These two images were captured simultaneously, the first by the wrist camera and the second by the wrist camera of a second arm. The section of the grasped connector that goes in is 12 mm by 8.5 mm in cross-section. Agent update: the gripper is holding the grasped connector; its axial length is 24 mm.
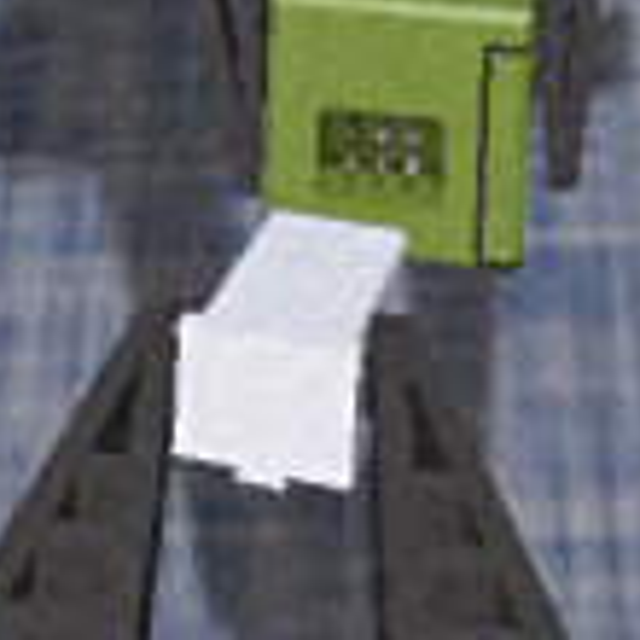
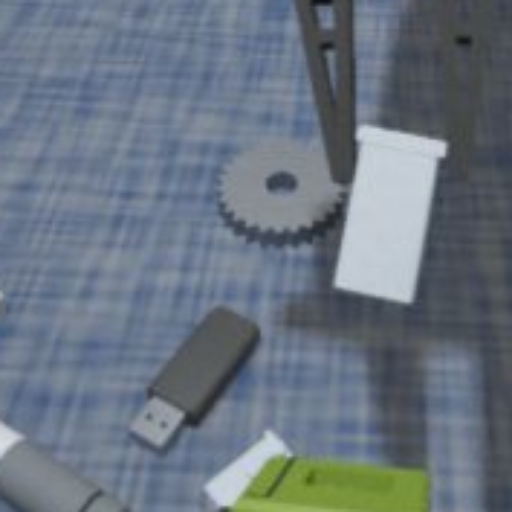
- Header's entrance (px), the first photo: [380, 158]
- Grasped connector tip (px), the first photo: [335, 271]
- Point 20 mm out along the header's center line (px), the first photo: [362, 262]
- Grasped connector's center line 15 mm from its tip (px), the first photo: [292, 351]
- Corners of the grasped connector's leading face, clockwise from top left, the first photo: [270, 208], [407, 231], [402, 337], [264, 312]
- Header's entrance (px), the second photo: [350, 480]
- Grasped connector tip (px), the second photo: [375, 291]
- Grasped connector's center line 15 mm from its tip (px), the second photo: [393, 191]
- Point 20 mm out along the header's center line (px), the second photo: [360, 335]
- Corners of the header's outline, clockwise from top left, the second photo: [312, 467], [394, 476], [390, 493], [302, 484]
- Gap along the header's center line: 2.66 cm
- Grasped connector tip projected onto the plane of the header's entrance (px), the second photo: [361, 486]
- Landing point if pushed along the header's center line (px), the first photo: [362, 132]
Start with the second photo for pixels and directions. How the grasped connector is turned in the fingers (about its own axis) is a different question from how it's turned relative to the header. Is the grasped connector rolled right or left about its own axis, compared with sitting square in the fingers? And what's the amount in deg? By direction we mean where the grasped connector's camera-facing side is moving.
Left, 1°
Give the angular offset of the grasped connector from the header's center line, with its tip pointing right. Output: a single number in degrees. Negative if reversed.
-7
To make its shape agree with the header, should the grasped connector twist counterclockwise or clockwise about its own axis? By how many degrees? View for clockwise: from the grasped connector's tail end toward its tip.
0°
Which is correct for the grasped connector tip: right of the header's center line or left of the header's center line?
Right
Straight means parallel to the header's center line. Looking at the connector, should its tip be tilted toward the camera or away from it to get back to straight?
toward
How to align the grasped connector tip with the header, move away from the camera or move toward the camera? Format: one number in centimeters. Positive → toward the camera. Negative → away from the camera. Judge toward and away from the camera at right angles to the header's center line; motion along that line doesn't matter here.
-0.25
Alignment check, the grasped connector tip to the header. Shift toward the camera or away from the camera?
Away
